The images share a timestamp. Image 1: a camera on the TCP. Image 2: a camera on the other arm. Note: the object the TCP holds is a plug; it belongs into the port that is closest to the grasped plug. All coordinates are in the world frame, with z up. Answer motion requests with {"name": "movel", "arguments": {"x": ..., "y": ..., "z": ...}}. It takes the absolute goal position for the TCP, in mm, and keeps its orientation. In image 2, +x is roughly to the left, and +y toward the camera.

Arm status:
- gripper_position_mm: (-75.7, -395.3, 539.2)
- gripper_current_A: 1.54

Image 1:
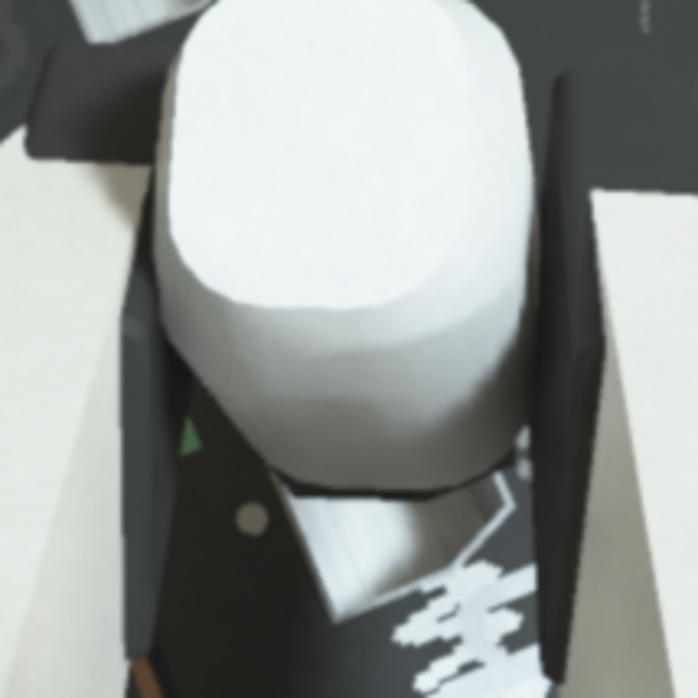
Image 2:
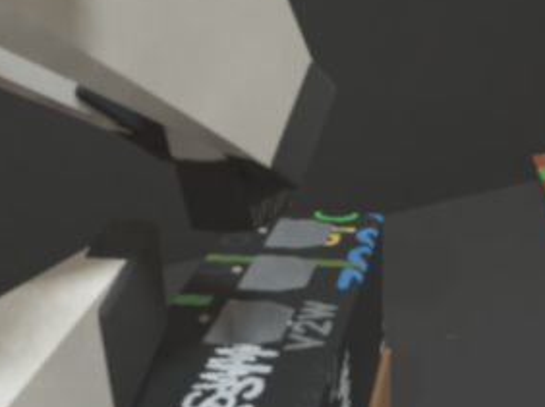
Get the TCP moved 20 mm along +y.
{"name": "movel", "arguments": {"x": -75.7, "y": -375.3, "z": 539.2}}

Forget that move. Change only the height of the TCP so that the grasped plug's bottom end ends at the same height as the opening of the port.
{"name": "movel", "arguments": {"x": -75.7, "y": -395.3, "z": 517.4}}
